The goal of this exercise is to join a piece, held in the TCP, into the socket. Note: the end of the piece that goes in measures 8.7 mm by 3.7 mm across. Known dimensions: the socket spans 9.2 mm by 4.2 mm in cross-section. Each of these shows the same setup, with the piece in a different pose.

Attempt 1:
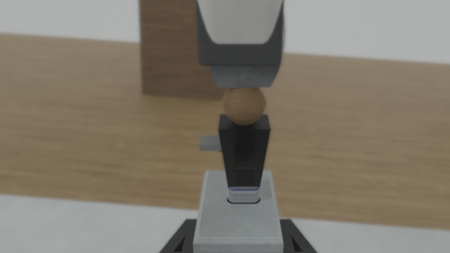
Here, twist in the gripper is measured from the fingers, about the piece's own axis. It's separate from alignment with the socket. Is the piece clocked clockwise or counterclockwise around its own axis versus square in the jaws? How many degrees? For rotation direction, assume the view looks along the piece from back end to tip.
0 degrees
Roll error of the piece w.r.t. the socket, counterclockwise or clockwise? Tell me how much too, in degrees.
0 degrees
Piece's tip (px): [243, 198]

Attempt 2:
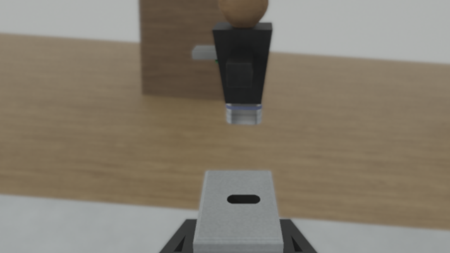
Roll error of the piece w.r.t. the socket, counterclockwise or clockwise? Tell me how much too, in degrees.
Clockwise, 4 degrees
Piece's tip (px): [244, 121]

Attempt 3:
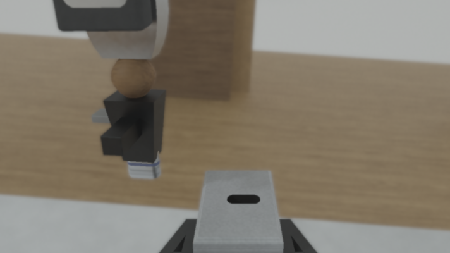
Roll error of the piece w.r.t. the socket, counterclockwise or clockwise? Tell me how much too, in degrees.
Clockwise, 6 degrees
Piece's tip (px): [145, 174]
